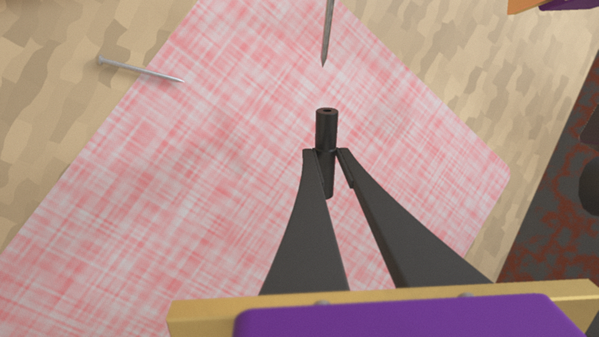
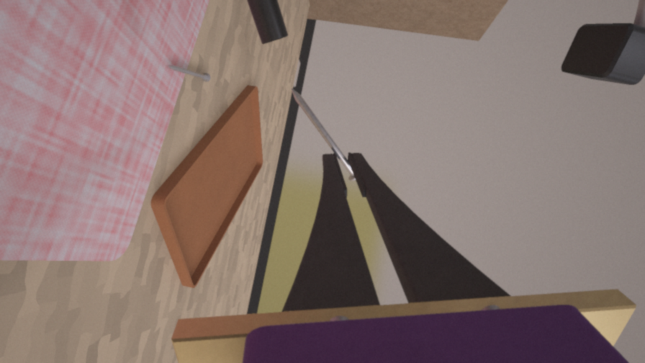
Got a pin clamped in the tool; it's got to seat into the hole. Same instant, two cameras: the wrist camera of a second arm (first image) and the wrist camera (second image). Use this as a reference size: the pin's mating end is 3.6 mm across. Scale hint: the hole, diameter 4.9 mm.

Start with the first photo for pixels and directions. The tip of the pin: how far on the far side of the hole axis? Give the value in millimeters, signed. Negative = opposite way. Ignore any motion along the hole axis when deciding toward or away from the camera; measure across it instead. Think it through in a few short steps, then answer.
The first photo: tip at (322, 67), hole at (327, 110)
The second photo: tip at (291, 88), hole at (275, 40)
Let g be the gap along the axis, d the offset away from the first photo's camera, and s the offset to the right in the first photo
s ≈ -3.3 mm
In the first photo it looks 21.4 mm out along the axis: 0.95 g + 0.31 d = 21.4
In the second photo it looks 0.2 mm across the axis (right is positive): -1.0 d + 0.08 s = 0.2
Solving: g = 22.7 mm, d = -0.5 mm
Final answer: -0.5

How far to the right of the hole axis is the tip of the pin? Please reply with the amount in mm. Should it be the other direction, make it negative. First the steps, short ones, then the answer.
Tip at (322, 67), hole at (327, 110)
Gap along the axis ≈ 22.6 mm
Pushed straight in, it lands at (321, 110)
Its miss has a component of 6.2 px to the left
Scale that way ≈ 1.86 px/mm
Offset = 6.2 / 1.86 = 3.3 mm
Final answer: -3.3

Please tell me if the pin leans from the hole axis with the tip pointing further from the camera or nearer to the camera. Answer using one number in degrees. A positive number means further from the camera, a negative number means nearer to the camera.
18

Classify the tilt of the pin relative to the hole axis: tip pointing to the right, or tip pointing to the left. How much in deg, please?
left, 5 degrees
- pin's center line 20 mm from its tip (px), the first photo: (327, 27)
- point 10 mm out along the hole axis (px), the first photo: (328, 92)
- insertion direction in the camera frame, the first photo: [0.00, 0.88, 0.48]
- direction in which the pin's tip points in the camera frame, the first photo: [-0.06, 0.68, 0.73]
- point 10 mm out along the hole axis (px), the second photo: (282, 62)
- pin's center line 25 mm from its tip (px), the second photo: (321, 129)
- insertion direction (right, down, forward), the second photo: [-0.28, -0.86, -0.43]
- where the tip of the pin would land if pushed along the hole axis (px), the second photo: (275, 39)

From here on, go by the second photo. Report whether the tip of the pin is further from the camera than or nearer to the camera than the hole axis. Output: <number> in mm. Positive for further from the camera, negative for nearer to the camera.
3.3

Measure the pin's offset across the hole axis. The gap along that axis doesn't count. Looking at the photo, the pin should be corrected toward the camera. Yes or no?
Yes

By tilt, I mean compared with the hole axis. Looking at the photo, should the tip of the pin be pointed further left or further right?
It should be pointed further right.

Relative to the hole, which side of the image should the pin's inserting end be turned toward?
Right
